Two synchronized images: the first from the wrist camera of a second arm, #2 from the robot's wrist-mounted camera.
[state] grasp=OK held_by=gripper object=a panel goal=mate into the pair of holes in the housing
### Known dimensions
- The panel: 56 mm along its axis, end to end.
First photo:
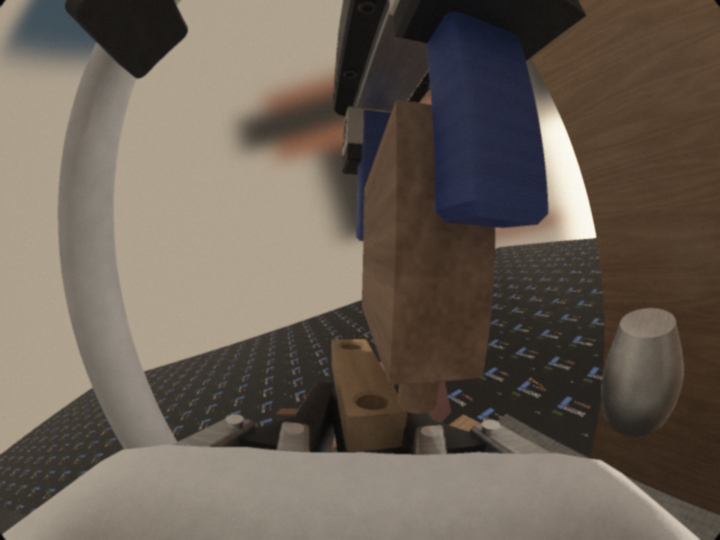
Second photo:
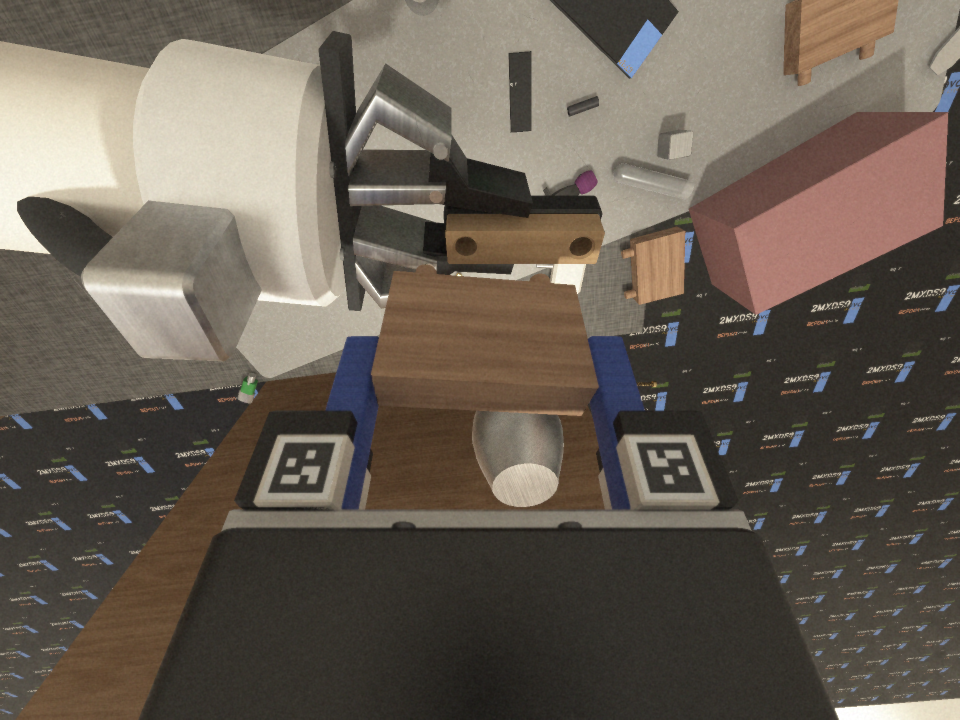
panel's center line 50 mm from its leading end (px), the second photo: (484, 380)
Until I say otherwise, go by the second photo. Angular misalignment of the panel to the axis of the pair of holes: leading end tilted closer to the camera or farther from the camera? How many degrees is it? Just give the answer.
0°
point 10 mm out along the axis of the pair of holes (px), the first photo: (359, 338)
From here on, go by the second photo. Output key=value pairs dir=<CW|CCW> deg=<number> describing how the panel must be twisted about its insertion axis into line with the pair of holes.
dir=CCW deg=6
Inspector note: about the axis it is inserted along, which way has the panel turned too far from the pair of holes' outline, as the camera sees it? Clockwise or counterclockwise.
clockwise
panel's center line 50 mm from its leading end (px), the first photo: (403, 183)
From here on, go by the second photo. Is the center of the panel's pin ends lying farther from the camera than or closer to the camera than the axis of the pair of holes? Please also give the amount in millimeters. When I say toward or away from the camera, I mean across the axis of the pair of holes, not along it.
farther, 6.7 mm
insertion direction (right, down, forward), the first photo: [-0.02, 1.00, 0.06]
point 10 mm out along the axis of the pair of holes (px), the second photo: (525, 264)
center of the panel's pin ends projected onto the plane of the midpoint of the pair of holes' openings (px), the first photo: (395, 385)
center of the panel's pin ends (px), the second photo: (483, 276)
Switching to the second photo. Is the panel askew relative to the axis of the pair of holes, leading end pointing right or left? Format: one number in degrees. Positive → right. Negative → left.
0
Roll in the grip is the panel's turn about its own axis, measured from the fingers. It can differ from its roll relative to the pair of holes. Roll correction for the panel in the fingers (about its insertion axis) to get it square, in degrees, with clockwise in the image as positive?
-6°
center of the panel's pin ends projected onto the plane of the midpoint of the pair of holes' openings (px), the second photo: (483, 265)
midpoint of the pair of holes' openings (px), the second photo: (523, 248)
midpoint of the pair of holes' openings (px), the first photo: (359, 366)
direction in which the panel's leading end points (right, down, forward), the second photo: [0.00, -0.78, 0.62]
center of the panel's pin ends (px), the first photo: (397, 365)
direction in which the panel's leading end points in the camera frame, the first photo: [-0.02, 1.00, 0.06]
